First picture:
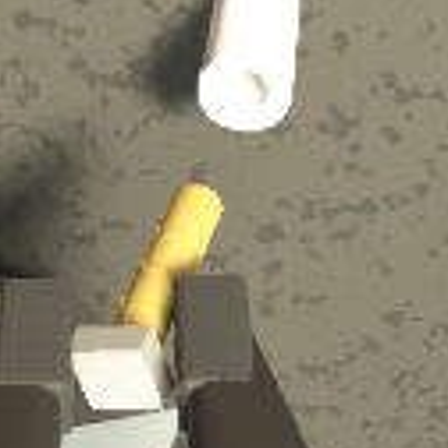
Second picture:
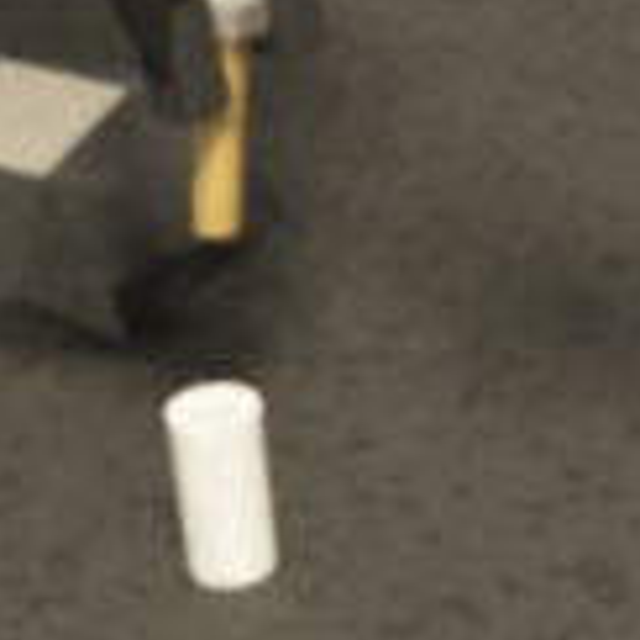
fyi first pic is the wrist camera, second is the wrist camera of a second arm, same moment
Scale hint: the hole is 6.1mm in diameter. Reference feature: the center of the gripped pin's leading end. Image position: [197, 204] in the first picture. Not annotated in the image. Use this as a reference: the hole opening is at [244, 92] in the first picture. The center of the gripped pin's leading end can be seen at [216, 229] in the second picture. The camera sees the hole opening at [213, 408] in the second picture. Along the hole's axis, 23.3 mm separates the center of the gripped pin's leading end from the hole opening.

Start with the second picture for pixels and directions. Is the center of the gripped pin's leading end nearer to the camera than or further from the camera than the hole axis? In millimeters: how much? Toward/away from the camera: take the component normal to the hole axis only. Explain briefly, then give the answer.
The second picture: leading end at [216, 229], hole at [213, 408]
The first picture: leading end at [197, 204], hole at [244, 92]
Let g be the gap along the axis, d the offset away from the second picture's camera, and s the offset to the right in the second picture
s ≈ 3.0 mm
In the second picture it looks 21.3 mm out along the axis: 0.88 g + 0.47 d = 21.3
In the first picture it looks -3.4 mm across the axis (right is positive): -0.61 d - 0.79 s = -3.4
Solving: g = 23.3 mm, d = 1.7 mm
=> further, 1.7 mm

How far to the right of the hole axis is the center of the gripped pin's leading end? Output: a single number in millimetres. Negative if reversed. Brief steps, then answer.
Leading end at [216, 229], hole at [213, 408]
Gap along the axis ≈ 23.3 mm
Pushed straight in, it lands at [235, 399]
Its miss has a component of 23.5 px to the right
Scale that way ≈ 7.89 px/mm
Offset = 23.5 / 7.89 = 3.0 mm
=> 3.0

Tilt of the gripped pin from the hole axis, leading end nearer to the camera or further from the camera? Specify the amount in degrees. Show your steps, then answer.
If it were straight, the gripped pin would be seen about 67° from end-on
It's seen about 73° from end-on
Its back end leans 73 - 67 = 6° further from the camera, so its leading end points nearer to the camera
=> nearer, 6°
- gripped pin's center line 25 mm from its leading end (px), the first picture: [125, 358]
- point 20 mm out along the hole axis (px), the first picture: [230, 192]
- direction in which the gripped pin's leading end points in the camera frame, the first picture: [0.31, -0.49, 0.81]
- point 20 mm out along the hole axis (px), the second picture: [195, 263]
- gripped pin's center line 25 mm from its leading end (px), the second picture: [223, 26]
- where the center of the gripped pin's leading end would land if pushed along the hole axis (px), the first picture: [217, 86]
